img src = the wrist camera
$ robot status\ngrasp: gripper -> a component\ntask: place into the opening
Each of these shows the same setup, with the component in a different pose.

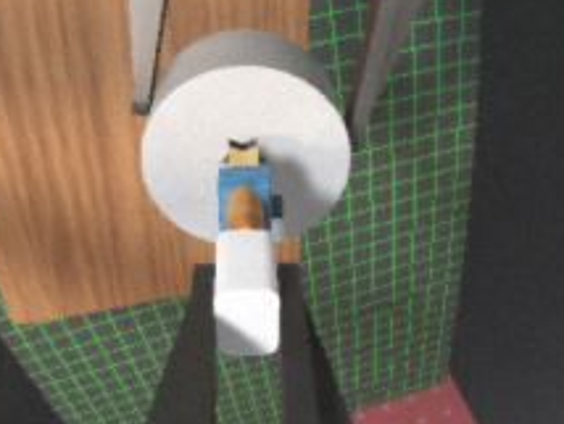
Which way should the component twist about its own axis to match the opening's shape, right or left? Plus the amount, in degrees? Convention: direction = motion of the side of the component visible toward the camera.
0°
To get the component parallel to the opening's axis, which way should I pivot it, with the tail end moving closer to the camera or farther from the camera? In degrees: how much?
0°
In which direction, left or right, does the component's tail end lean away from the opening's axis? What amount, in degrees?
0°
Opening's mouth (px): (243, 156)
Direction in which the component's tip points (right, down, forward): [0.02, -0.69, 0.73]

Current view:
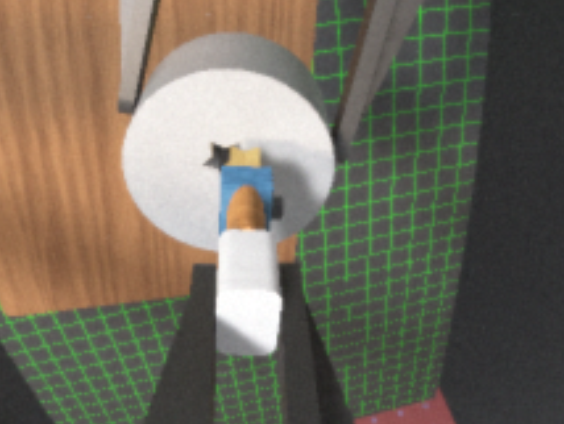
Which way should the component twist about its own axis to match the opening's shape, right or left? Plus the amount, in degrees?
Left, 1°
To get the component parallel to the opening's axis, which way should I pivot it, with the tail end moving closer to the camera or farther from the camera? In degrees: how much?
0°
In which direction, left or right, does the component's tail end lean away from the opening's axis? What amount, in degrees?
Right, 2°
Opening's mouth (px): (225, 160)
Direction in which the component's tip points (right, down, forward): [0.02, -0.69, 0.73]

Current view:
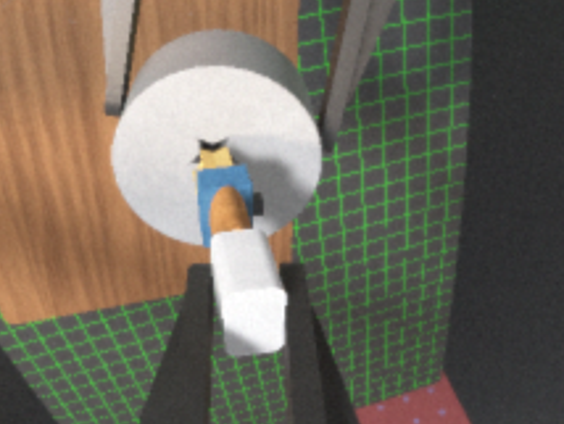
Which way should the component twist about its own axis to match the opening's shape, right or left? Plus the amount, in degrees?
0°
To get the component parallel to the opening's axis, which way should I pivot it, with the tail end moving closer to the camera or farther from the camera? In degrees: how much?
Farther, 1°
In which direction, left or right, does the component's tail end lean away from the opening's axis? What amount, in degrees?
Right, 9°
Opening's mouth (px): (214, 156)
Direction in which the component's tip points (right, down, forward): [-0.13, -0.68, 0.72]

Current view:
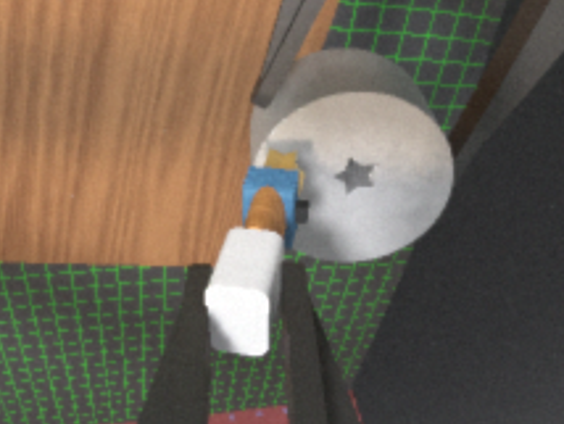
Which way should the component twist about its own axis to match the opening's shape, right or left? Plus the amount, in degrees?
Right, 16°
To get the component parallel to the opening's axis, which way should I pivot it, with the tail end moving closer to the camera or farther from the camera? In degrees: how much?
Farther, 5°
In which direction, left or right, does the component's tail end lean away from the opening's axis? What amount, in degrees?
Left, 10°
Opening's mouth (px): (356, 177)
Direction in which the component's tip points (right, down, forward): [0.22, -0.67, 0.71]

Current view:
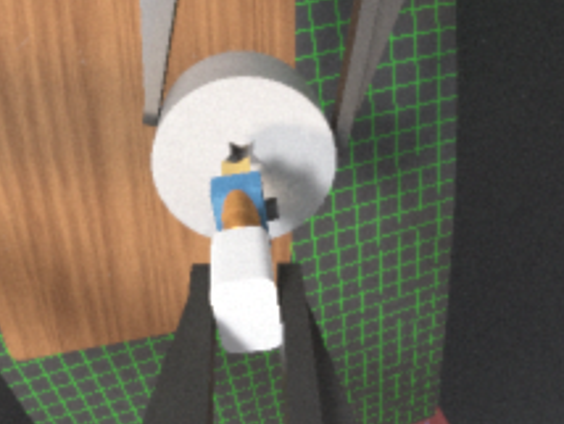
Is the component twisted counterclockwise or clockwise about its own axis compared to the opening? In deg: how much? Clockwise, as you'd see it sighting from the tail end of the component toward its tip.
Counterclockwise, 7°
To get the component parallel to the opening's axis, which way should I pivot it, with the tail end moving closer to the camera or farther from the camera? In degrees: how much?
0°
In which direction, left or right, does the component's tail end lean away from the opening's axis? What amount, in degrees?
0°
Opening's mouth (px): (242, 158)
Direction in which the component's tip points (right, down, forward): [0.00, -0.62, 0.79]

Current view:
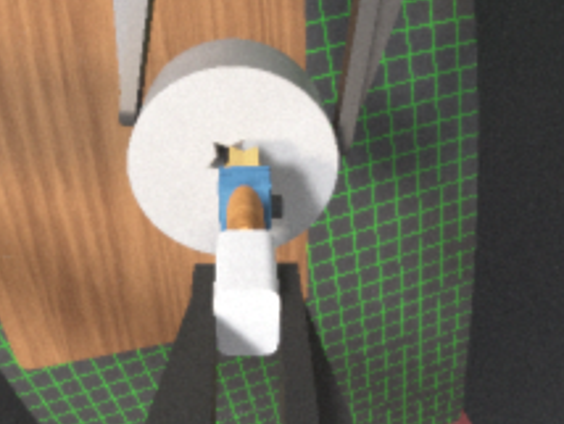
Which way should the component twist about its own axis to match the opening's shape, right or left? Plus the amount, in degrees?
Left, 2°
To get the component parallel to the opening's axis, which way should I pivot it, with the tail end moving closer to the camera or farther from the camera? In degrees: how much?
Closer, 5°
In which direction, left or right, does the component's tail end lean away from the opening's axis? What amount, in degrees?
0°
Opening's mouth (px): (230, 160)
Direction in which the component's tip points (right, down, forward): [0.02, -0.69, 0.73]

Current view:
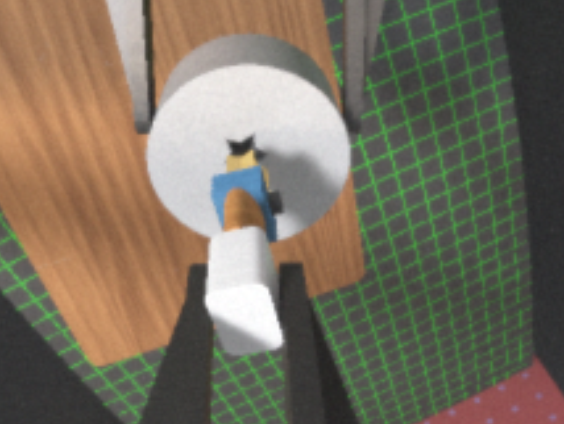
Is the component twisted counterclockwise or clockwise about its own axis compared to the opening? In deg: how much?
Counterclockwise, 2°
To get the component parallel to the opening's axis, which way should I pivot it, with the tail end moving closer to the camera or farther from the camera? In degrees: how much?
0°
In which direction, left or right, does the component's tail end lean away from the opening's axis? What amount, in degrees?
0°
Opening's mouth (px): (244, 154)
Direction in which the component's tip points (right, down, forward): [0.03, -0.66, 0.75]

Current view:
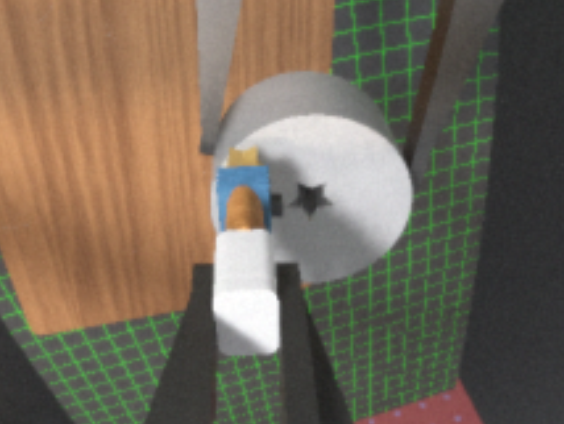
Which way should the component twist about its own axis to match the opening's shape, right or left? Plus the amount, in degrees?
Right, 2°
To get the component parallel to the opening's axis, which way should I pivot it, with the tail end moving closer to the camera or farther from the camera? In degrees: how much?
0°
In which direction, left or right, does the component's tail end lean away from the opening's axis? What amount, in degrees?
0°
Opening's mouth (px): (311, 199)
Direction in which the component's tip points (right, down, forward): [0.02, -0.69, 0.73]
